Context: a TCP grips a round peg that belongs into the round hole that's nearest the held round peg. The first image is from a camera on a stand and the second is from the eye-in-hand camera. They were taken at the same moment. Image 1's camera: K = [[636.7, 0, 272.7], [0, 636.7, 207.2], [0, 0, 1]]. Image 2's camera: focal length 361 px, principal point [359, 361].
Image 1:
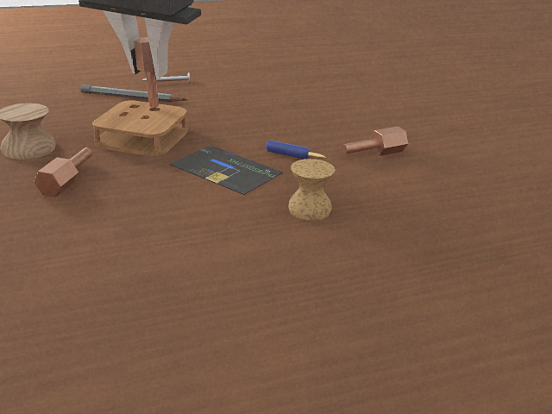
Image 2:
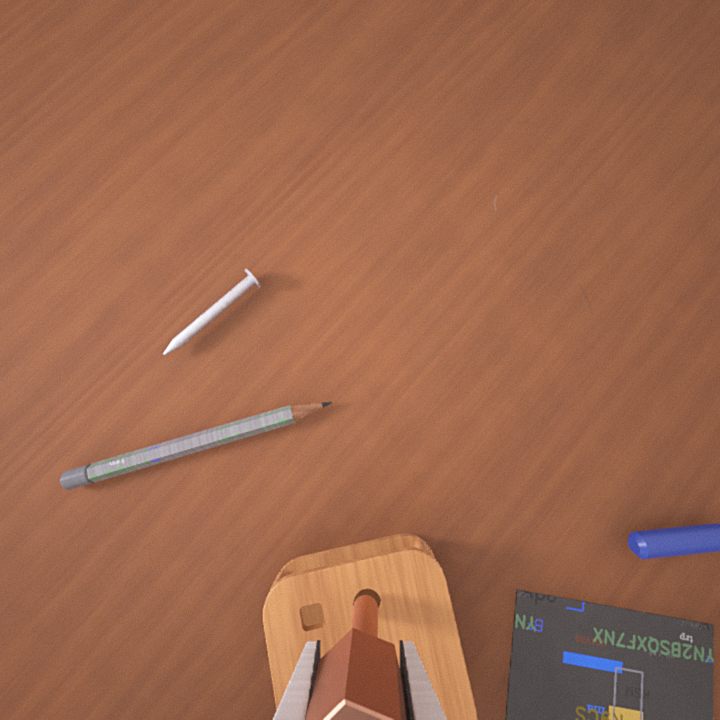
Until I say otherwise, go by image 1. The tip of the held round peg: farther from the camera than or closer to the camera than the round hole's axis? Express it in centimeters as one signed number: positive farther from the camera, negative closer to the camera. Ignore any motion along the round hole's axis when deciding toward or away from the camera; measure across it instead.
+0.05
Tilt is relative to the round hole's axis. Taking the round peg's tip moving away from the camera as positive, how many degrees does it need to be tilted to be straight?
2°
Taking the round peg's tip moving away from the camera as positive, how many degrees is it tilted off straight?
-2°
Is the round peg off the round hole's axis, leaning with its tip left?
No
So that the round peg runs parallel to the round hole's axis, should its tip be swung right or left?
Left
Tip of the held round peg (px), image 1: [154, 105]
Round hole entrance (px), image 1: [154, 109]
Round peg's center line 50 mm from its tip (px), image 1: [148, 54]
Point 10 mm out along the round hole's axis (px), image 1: [154, 99]
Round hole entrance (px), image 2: [367, 604]
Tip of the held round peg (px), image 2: [365, 608]
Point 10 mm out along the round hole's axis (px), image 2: [368, 617]
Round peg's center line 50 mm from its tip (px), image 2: [359, 714]
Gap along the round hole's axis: 0.35 cm
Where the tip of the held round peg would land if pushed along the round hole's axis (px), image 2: [365, 603]
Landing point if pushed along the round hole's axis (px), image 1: [154, 109]
